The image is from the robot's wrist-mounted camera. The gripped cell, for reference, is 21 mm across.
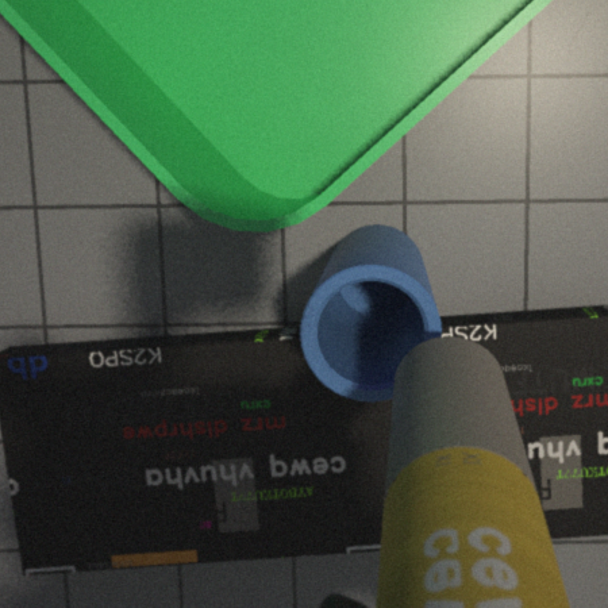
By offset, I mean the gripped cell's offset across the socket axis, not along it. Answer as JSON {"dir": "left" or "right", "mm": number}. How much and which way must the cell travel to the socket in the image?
{"dir": "left", "mm": 14}
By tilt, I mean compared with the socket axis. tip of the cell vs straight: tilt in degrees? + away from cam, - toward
-6°
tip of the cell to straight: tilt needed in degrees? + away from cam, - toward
+6°
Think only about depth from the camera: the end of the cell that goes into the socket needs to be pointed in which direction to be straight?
Away from the camera
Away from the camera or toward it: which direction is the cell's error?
Away from the camera.
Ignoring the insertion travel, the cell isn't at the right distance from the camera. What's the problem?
It's too far from the camera.
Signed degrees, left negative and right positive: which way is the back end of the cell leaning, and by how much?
-4°
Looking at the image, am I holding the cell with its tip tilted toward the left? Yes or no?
No
